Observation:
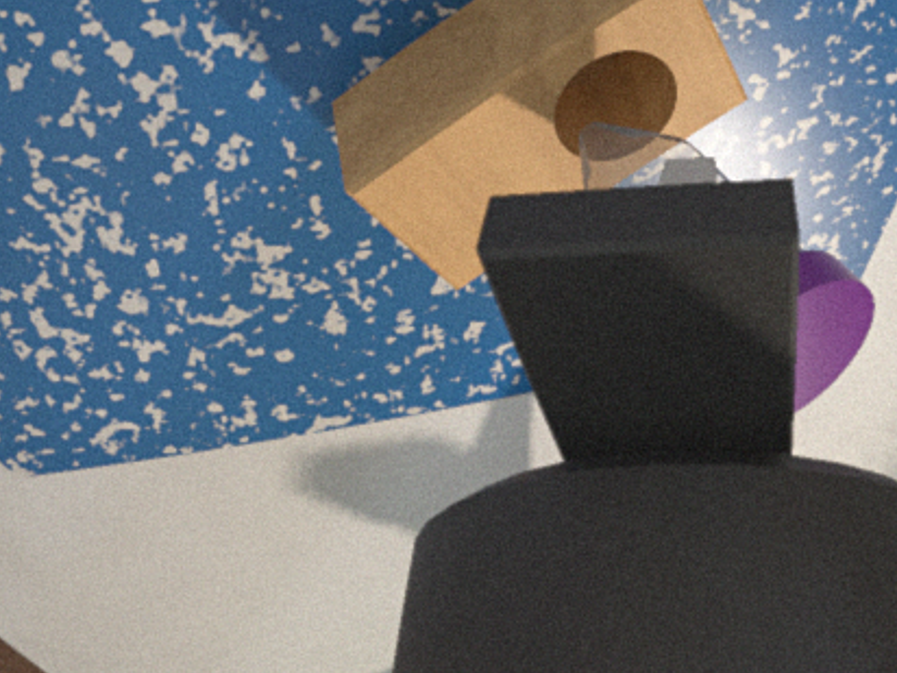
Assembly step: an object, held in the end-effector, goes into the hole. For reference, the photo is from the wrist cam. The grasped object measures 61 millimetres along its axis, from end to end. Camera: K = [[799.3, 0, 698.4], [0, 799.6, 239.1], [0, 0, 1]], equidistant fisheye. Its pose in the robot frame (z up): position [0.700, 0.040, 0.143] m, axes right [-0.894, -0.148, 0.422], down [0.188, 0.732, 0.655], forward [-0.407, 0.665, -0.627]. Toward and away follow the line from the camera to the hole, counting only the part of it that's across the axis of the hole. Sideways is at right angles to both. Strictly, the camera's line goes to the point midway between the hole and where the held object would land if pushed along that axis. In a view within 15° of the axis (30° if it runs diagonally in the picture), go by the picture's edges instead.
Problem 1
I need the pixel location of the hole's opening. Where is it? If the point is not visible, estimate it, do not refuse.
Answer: x=616, y=107

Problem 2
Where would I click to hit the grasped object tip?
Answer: x=592, y=135

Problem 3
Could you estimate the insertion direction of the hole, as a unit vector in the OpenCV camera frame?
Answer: [-0.42, -0.65, 0.63]

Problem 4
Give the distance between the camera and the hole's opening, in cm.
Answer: 14.7 cm

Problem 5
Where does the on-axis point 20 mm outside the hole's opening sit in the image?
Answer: x=659, y=173

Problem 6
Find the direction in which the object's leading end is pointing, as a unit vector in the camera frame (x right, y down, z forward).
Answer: [-0.54, -0.57, 0.62]

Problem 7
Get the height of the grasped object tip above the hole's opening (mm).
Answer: 1.6 mm

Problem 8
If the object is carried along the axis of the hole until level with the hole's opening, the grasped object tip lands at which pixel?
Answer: x=589, y=130

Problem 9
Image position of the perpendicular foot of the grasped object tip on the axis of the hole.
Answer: x=620, y=112

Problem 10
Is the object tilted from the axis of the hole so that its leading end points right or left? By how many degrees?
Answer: left, 8 degrees

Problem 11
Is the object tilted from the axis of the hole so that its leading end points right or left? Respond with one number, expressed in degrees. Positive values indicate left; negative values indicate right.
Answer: 8

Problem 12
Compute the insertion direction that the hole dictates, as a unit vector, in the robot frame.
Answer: [0.00, 0.00, -1.00]

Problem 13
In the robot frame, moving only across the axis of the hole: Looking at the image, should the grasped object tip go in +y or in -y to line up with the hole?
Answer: -y

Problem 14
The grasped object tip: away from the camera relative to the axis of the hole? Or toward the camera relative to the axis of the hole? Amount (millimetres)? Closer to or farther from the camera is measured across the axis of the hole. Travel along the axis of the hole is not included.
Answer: away, 1.2 mm

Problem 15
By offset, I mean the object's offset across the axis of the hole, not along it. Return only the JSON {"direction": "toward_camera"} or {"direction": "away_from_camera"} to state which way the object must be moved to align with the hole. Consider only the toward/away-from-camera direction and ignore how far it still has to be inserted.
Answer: {"direction": "toward_camera"}

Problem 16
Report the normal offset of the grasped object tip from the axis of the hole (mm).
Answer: 6.6 mm
